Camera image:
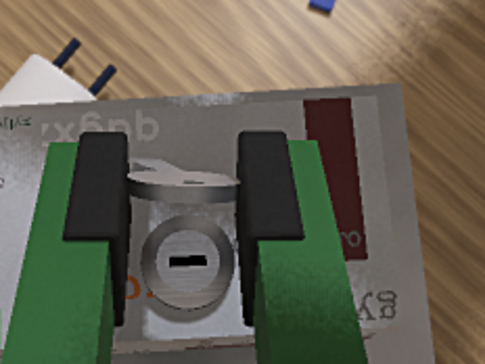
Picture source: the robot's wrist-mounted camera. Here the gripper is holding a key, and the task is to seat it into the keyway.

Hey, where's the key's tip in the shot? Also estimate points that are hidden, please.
(140, 161)

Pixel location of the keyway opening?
(187, 261)

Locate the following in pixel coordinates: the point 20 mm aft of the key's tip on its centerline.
(162, 174)

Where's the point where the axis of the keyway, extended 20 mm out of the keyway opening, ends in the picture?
(188, 244)

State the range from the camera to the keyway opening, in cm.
18.7 cm

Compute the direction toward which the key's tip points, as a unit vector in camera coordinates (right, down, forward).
[-0.25, -0.17, 0.95]

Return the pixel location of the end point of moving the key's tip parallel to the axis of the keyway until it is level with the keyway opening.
(140, 164)

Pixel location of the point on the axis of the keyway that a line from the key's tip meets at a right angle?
(187, 259)

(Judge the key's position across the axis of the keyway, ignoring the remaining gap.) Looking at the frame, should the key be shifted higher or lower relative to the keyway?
Lower

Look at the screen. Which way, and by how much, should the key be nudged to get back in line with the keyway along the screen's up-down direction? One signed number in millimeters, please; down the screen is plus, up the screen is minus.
+21.7 mm

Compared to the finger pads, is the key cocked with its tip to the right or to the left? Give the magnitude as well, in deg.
left, 15°

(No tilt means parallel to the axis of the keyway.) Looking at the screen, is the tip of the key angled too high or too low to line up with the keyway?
Too high

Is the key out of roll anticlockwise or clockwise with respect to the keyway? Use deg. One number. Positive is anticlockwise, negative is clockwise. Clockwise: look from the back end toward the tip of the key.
-3

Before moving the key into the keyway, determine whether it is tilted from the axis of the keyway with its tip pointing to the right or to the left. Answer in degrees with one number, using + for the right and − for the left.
-15

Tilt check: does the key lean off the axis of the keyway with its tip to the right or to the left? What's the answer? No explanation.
left
